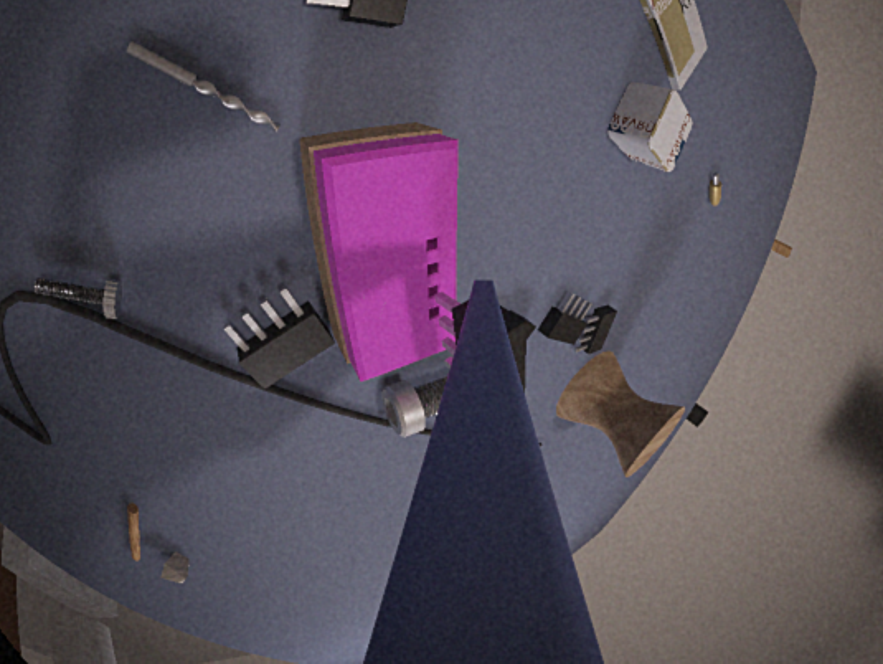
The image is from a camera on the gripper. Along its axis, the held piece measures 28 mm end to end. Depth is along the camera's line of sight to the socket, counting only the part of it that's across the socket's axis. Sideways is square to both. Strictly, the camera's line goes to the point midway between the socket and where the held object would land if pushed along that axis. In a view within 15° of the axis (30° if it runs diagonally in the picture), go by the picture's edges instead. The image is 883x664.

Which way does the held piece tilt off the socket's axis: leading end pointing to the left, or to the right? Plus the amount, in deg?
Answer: 8° left

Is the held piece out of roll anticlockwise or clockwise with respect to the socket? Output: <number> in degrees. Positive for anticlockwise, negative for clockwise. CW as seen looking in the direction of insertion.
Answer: 4

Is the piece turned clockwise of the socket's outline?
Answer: No.

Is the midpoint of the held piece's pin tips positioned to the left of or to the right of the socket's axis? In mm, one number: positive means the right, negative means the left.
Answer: -8.1

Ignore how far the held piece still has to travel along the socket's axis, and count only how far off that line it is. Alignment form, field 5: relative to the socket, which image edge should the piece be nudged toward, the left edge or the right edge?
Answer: Right edge

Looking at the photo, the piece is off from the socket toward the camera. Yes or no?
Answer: No

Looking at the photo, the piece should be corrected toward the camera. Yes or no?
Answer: Yes

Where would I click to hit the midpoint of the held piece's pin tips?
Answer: [443, 331]

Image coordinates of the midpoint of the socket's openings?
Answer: [433, 280]

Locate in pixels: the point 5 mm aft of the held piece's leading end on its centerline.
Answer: [454, 339]

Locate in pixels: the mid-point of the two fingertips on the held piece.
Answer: [483, 349]

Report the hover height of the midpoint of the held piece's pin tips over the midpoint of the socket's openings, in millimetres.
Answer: 11.7

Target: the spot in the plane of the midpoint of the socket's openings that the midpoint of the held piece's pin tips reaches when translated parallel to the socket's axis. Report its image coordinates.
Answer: [425, 310]
